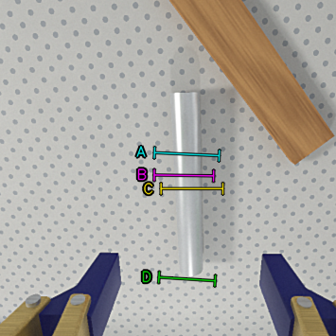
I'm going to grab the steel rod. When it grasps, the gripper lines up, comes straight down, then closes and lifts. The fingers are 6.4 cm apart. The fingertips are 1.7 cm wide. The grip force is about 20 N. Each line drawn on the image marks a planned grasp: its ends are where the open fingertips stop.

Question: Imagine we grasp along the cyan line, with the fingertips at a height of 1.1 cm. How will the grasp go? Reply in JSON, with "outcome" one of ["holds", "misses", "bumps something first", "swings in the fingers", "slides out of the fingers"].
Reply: {"outcome": "swings in the fingers"}
